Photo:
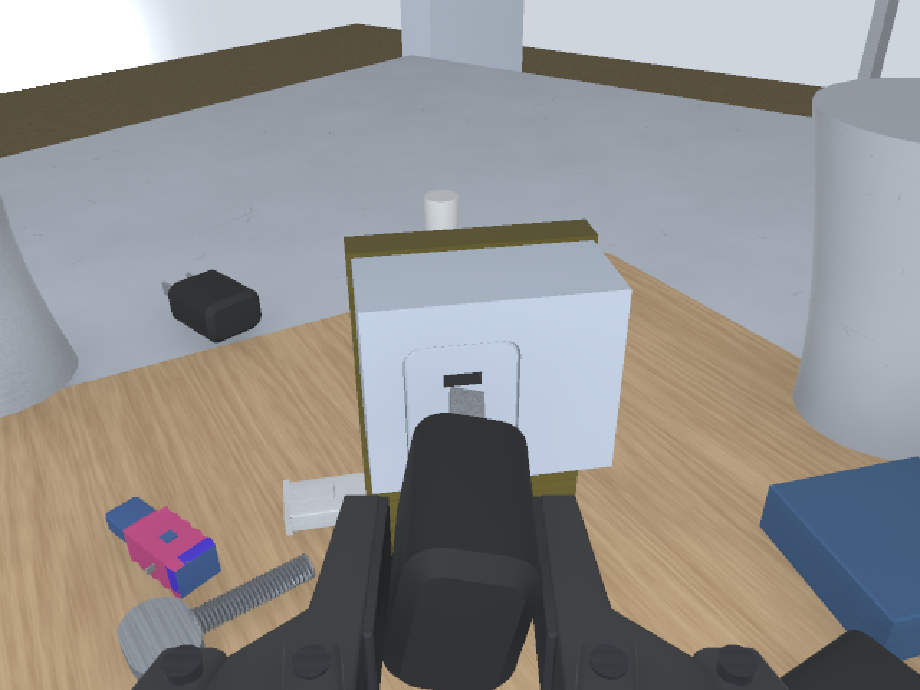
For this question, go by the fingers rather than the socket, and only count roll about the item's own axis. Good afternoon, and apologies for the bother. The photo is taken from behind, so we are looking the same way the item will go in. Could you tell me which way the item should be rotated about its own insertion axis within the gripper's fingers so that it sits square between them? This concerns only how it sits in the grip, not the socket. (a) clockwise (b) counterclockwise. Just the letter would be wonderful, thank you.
b
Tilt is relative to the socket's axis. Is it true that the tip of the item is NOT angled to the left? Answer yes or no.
yes
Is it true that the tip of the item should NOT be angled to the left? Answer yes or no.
no
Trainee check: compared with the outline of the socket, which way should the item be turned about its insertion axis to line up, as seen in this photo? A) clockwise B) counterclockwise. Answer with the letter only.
B
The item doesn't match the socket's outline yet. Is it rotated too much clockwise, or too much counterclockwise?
It's rotated too much clockwise.
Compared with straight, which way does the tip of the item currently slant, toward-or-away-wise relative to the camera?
Away from the camera
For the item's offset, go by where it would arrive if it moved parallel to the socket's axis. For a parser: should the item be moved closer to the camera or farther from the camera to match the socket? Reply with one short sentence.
It should be moved farther from the camera.
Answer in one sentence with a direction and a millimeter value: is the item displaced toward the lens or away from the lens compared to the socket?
It is displaced 2 mm toward the lens.
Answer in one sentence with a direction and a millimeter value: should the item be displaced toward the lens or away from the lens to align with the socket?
It should be displaced 2 mm away from the lens.
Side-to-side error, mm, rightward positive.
-1 mm
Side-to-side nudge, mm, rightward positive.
1 mm
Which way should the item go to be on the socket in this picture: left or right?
right
